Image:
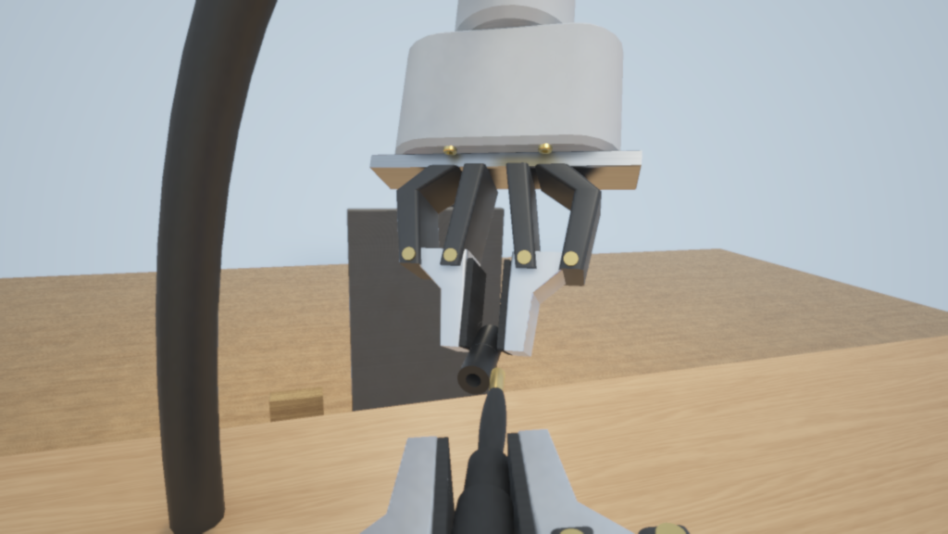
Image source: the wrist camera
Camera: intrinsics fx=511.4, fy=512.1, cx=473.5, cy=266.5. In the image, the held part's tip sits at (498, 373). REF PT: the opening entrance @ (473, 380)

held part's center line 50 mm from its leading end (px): (487, 483)
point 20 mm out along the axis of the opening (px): (456, 420)
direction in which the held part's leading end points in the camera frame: [0.09, -0.25, 0.96]
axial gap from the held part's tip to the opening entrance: 0.7 mm
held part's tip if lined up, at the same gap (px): (472, 381)
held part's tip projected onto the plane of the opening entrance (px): (498, 372)
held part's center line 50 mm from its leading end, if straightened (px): (453, 500)

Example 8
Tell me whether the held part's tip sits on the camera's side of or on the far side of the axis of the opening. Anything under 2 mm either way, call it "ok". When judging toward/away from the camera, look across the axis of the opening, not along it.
camera's side

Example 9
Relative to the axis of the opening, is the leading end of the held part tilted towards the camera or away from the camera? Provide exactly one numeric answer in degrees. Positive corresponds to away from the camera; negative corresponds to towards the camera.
8

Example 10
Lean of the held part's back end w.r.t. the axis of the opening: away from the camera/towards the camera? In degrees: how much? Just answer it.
towards, 8 degrees

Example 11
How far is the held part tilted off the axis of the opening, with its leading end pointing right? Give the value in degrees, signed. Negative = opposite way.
-6

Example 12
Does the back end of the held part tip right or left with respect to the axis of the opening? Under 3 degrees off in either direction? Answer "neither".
right

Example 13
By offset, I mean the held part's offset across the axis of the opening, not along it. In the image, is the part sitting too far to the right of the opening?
Yes

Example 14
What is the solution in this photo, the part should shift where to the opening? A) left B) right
A
